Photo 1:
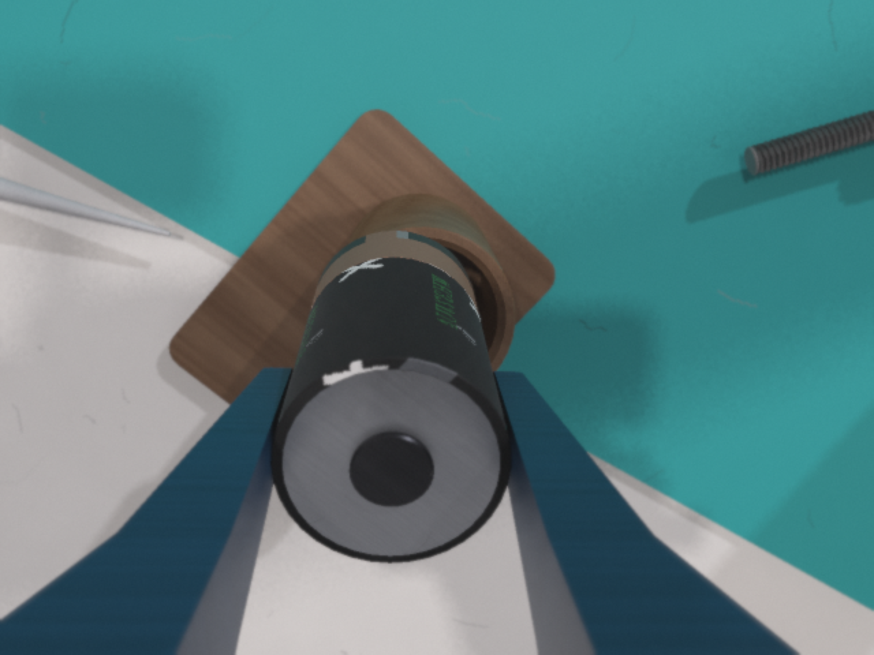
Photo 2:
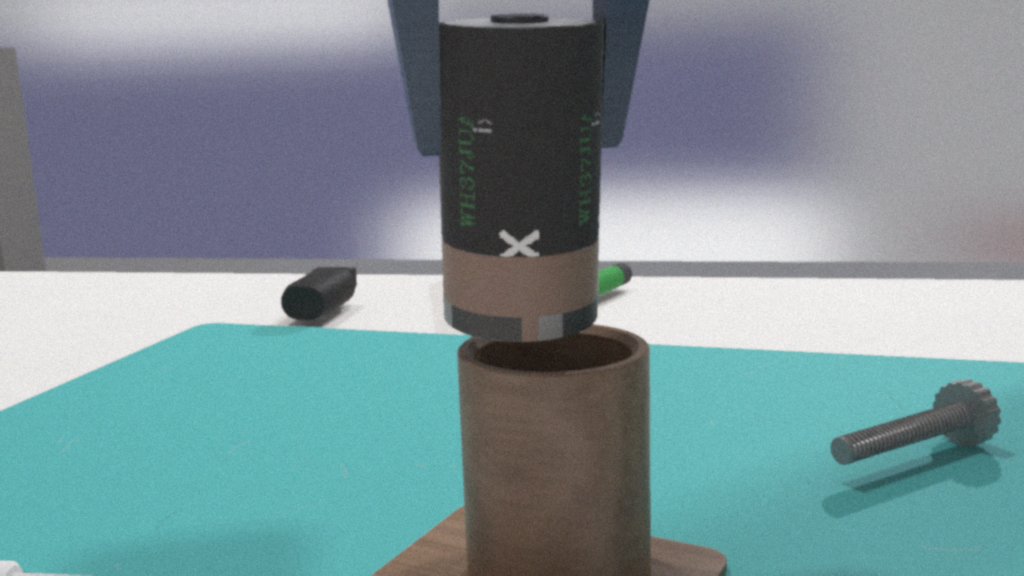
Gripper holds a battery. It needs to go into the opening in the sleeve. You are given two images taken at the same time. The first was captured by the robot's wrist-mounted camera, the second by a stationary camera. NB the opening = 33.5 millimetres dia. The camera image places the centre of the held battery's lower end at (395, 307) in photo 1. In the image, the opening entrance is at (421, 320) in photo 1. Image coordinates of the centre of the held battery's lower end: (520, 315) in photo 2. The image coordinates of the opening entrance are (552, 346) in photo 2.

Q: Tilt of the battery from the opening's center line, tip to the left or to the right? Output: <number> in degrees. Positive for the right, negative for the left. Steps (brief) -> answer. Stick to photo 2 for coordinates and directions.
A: Tip at (520, 315)
50 mm back along its center line: (519, 78)
If it were straight, that would be at (512, 77)
The difference has a component of 7.1 px to the right
At about 4.97 px/mm, that's 7.1 / 4.97 = 1.4 mm
Its tail end leans asin(1.4 / 50) = 2° that way, so its tip points to the left
Final answer: -2
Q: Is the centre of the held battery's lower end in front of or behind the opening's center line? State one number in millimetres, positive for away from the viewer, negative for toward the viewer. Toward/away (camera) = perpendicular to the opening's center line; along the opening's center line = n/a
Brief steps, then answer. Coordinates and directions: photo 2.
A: Photo 2: tip at (520, 315), opening at (552, 346)
Photo 1: tip at (395, 307), opening at (421, 320)
Let g be the gap along the axis, d the offset away from photo 2's camera, and s the offset to the right in photo 2
s ≈ -6.7 mm
In photo 2 it looks 6.7 mm out along the axis: 0.96 g + 0.28 d = 6.7
In photo 1 it looks -3.2 mm out along the axis: 0.29 g - 0.91 d + 0.3 s = -3.2
Solving: g = 6.0 mm, d = 3.2 mm
Final answer: 3.2
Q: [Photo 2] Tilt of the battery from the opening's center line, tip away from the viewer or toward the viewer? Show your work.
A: If it were straight, the battery would be seen about 76° from end-on
It's seen about 71° from end-on
Its tail end leans 76 - 71 = 5° toward the viewer, so its tip points away from the viewer
Final answer: away
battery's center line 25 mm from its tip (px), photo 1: (394, 357)
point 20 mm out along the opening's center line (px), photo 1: (423, 350)
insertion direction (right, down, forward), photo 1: [-0.04, -0.29, 0.96]
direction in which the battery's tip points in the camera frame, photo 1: [-0.04, -0.38, 0.92]
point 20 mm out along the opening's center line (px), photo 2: (550, 253)
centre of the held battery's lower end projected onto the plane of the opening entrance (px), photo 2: (521, 342)
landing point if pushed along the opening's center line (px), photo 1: (395, 299)
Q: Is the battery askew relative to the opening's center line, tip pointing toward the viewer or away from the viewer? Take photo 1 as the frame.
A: toward
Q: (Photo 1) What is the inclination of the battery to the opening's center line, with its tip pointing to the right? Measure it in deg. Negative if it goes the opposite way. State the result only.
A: 0
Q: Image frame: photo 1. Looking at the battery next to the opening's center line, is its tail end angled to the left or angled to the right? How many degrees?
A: 0 degrees
